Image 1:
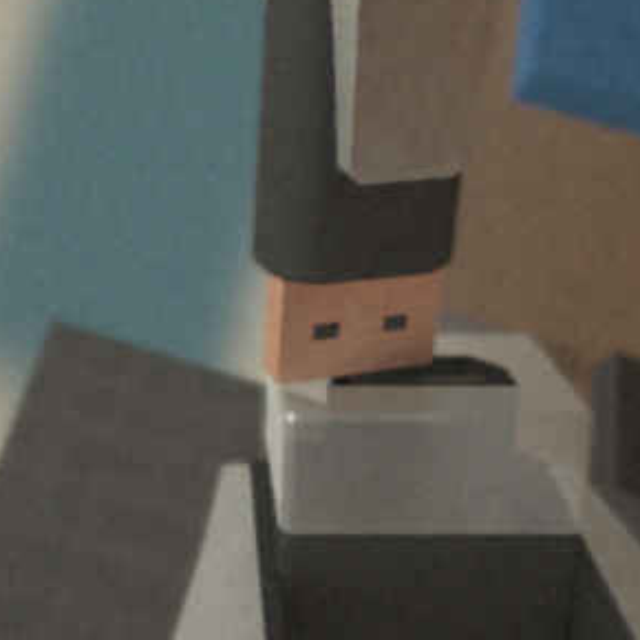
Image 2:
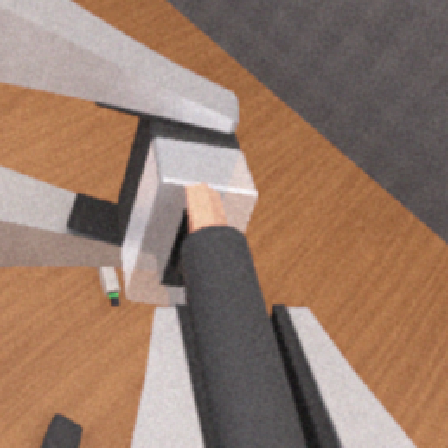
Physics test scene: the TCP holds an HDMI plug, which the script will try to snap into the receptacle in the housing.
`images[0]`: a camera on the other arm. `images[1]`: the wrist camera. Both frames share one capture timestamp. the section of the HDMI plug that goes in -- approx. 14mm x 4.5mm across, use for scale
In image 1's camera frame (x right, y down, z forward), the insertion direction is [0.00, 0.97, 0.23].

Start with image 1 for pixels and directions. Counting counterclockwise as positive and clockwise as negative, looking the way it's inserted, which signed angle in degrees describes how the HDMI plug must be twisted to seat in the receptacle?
-18°
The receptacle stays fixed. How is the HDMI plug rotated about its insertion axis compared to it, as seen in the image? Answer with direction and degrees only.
counterclockwise 18 degrees
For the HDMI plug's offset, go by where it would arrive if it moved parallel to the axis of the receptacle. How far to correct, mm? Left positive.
-6.0 mm
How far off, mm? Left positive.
6.0 mm
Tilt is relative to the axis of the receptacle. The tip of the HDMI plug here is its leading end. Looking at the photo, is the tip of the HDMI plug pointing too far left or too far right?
It's pointing too far left.
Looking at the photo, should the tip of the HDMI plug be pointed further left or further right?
It should be pointed further right.
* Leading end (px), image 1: (343, 362)
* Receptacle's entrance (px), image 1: (418, 370)
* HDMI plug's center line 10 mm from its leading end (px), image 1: (353, 248)
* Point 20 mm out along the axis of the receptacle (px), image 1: (433, 134)
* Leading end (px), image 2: (204, 220)
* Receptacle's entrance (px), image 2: (189, 250)
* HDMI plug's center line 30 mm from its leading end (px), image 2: (249, 424)
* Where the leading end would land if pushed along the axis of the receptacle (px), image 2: (204, 218)
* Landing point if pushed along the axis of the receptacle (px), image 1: (343, 367)
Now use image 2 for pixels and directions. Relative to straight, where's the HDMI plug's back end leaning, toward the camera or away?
It's leaning away from the camera.
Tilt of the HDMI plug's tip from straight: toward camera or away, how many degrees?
Toward, 2°
